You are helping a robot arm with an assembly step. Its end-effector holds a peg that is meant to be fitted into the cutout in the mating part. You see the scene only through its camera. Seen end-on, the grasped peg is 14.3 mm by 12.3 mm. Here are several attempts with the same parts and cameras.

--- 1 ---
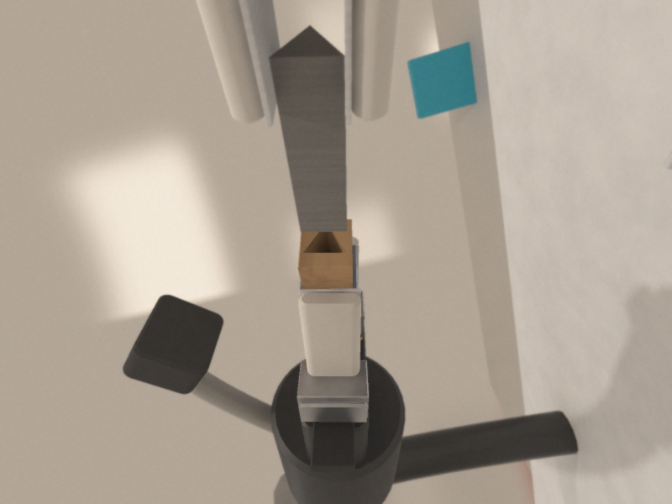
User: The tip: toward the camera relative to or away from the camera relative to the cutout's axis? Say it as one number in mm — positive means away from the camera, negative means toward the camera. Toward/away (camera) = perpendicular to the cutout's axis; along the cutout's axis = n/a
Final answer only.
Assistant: 0

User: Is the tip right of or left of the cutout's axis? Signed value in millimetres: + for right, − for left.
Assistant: 0

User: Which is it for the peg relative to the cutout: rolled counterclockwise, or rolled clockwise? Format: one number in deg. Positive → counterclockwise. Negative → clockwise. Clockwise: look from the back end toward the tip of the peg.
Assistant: 0

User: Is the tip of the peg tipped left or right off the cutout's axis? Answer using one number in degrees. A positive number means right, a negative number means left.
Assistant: 0

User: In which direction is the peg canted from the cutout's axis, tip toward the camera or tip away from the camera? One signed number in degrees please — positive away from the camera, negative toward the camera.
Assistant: 0
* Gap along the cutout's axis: 11 mm

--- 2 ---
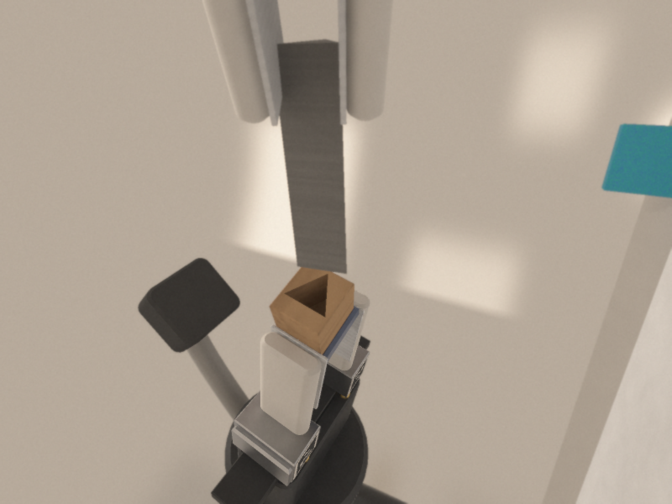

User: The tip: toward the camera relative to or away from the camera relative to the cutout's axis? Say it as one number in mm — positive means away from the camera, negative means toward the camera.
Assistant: 3

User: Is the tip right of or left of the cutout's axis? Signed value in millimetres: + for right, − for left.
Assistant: 5

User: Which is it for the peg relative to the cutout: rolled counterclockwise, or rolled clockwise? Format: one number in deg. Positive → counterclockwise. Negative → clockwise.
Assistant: 16

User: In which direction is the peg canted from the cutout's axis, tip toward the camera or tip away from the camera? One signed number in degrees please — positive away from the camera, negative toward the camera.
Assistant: -21
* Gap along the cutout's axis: 13 mm

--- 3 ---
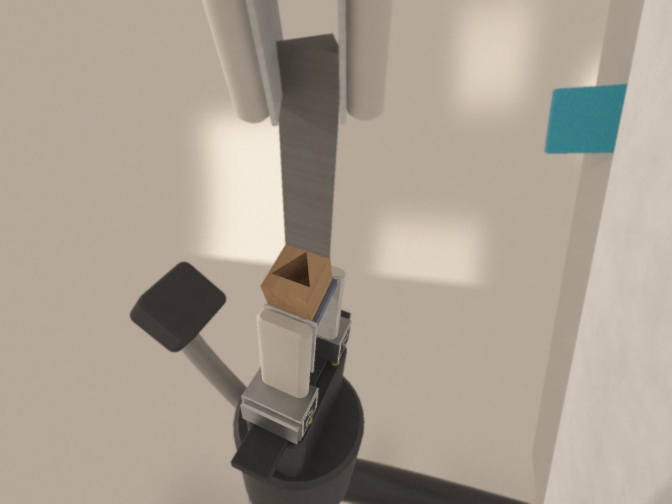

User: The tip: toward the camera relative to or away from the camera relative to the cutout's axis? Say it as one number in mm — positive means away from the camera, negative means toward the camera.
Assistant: -6

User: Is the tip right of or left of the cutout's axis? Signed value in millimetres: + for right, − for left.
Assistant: 7

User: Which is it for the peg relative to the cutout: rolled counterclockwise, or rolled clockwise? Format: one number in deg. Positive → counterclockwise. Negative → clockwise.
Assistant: 0

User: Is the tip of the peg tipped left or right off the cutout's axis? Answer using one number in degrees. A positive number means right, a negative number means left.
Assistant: -7

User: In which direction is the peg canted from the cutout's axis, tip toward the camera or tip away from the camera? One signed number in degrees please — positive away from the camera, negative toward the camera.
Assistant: -10
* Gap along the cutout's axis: 22 mm

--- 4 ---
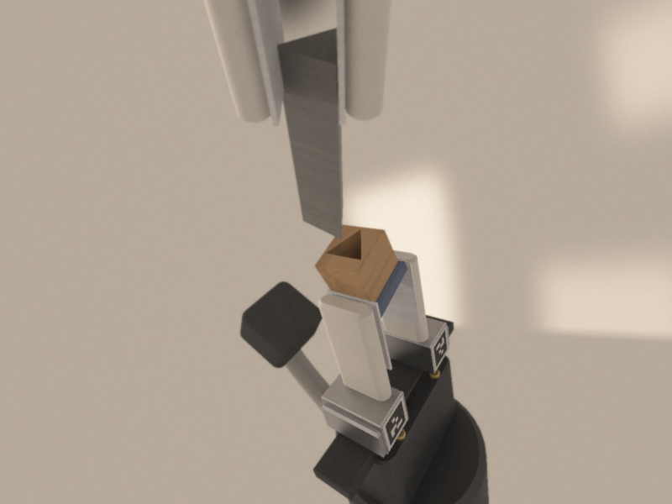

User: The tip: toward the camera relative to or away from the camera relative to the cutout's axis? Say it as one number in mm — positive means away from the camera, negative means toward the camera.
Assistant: -1

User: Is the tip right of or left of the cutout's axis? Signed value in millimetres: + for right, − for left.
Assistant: -2

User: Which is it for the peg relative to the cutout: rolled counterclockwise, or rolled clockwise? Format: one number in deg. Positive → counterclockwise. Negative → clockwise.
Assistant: -2

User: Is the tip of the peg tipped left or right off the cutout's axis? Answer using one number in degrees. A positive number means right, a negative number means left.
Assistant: -15

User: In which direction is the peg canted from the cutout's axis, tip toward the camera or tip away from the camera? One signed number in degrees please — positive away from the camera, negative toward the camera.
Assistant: 18
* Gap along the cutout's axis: 14 mm

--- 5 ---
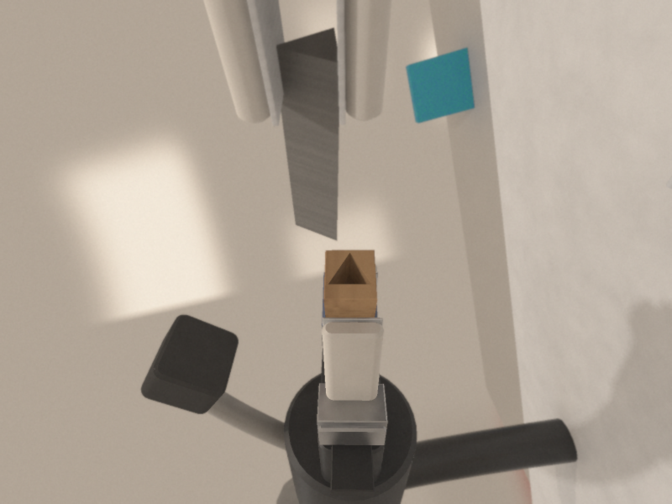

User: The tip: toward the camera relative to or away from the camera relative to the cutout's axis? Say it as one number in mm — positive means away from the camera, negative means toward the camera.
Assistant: 6

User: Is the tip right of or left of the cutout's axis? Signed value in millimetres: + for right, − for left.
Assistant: -9

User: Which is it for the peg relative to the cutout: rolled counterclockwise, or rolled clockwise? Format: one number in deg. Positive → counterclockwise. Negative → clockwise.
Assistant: -25

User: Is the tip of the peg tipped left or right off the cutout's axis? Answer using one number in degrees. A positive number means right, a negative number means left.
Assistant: -2

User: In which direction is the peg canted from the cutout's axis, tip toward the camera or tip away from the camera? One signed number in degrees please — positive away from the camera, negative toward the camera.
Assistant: -1
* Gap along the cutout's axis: 20 mm

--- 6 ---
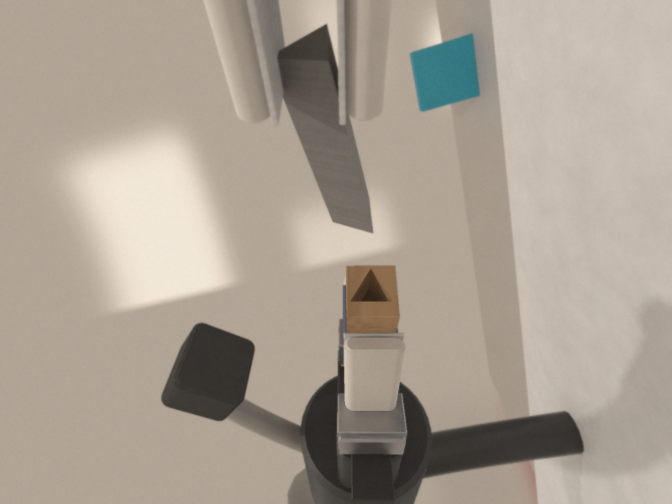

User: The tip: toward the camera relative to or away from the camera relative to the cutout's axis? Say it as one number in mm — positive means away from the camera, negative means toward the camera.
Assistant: 12

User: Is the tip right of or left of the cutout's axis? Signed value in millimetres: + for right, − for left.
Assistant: -6

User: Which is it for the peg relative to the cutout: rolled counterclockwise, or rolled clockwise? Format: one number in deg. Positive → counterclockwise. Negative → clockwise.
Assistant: -27

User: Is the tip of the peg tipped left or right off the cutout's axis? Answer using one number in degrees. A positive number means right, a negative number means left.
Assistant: 12
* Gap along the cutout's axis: 24 mm

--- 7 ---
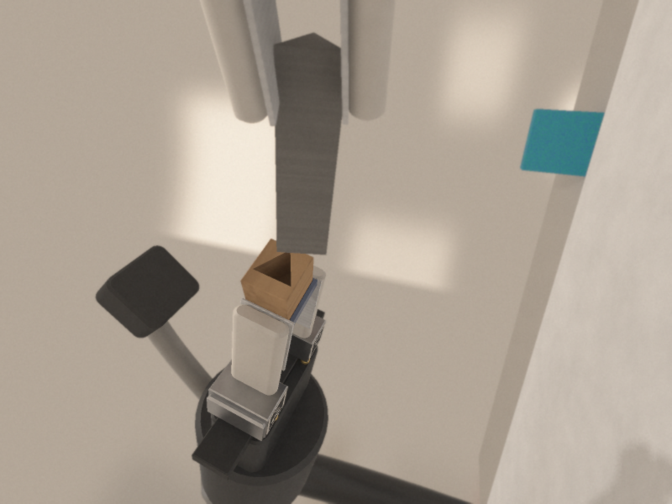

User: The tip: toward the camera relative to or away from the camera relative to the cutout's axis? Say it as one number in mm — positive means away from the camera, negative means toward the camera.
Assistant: -5

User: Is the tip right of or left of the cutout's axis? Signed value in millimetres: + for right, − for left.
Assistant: 8

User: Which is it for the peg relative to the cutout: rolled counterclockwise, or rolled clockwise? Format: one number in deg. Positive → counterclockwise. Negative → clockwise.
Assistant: 24

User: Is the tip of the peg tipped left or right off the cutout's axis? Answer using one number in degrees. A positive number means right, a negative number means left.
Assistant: -3

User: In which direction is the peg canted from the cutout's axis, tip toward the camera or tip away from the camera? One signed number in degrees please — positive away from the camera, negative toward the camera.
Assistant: -13
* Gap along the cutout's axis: 21 mm

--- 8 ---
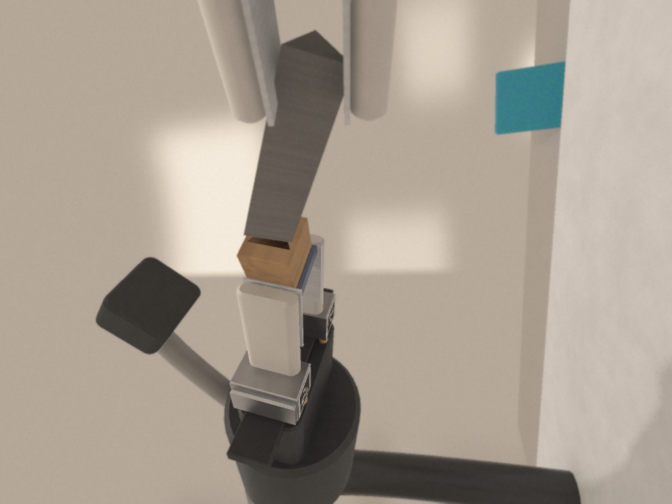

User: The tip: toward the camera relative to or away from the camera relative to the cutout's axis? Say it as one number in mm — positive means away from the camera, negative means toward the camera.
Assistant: -5

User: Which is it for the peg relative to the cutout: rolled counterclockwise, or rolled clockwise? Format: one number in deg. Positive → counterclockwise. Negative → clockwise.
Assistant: 19

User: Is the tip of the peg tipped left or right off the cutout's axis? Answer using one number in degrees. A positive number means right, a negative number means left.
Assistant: -21
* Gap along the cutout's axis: 10 mm
